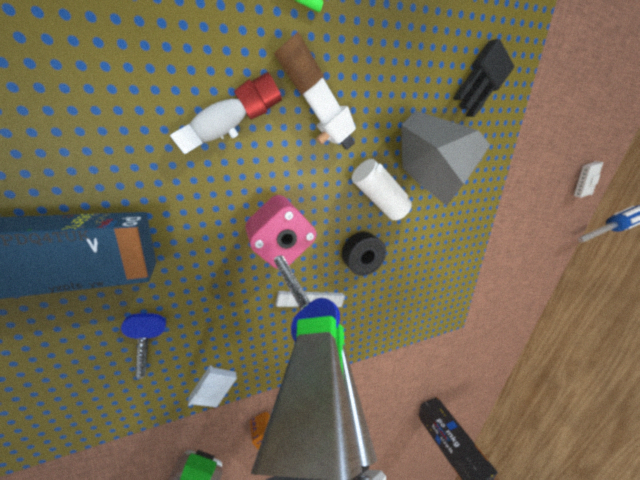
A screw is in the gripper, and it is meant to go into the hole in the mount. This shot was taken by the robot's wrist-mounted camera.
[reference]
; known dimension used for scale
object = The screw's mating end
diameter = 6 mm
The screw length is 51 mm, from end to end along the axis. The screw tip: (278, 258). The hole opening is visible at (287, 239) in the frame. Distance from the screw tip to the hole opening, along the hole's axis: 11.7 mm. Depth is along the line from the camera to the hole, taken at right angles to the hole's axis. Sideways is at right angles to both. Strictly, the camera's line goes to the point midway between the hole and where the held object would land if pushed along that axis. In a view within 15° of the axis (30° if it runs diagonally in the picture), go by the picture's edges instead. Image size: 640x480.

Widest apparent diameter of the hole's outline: 12 px
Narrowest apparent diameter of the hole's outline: 11 px
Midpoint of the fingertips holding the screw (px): (321, 323)
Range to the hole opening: 15.9 cm
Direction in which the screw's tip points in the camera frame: [-0.47, -0.62, 0.62]
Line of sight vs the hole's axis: 27.2 degrees
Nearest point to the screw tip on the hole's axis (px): (292, 247)
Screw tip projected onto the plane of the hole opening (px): (274, 249)
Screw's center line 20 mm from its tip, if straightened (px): (287, 277)

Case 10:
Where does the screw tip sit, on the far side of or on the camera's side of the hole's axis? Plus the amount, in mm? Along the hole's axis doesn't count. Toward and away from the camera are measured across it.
2.1 mm to the far side

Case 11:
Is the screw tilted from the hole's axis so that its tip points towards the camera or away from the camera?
Towards

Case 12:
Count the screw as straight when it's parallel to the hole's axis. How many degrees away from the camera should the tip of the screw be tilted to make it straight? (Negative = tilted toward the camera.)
20.2°
